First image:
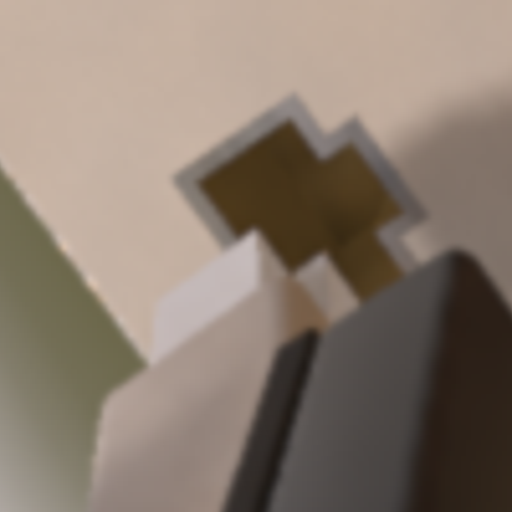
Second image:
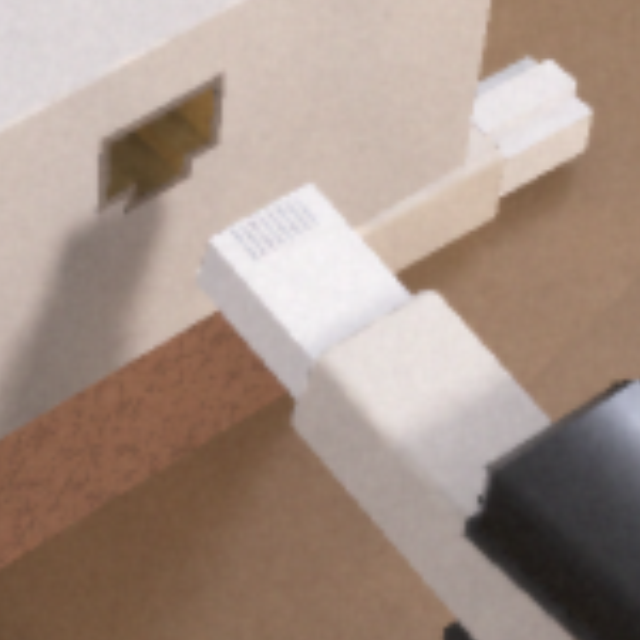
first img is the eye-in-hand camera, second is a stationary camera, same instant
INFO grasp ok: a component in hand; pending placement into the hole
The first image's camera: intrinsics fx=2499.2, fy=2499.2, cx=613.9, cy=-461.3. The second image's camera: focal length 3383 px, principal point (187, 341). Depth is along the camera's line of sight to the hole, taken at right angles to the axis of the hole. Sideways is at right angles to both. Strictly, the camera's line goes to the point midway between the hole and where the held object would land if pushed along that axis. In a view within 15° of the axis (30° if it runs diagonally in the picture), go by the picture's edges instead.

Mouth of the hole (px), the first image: (301, 228)
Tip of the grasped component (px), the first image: (266, 348)
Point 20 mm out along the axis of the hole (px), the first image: (251, 370)
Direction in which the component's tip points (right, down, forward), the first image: [-0.15, 0.00, 0.99]
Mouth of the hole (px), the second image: (160, 142)
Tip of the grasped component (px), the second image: (251, 230)
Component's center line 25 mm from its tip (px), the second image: (433, 438)
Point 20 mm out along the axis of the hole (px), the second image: (306, 273)
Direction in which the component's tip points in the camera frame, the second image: [-0.61, -0.72, 0.34]
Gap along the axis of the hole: 1.39 cm
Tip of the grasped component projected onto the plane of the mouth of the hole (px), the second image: (151, 140)
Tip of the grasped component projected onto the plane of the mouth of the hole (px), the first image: (299, 252)
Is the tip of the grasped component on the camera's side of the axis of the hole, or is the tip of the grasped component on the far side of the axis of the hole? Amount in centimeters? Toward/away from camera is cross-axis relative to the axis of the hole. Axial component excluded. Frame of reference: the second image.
Camera's side, 0.14 cm
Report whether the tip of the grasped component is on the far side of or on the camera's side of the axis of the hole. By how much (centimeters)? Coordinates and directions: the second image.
Camera's side, 0.14 cm
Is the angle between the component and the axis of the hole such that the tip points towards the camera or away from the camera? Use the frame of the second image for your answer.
Towards
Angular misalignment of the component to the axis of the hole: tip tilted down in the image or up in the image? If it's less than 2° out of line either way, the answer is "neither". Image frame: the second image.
Up
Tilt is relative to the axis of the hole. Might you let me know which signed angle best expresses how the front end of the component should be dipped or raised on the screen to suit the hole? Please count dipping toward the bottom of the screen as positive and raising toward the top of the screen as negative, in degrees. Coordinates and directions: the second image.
+6.5°
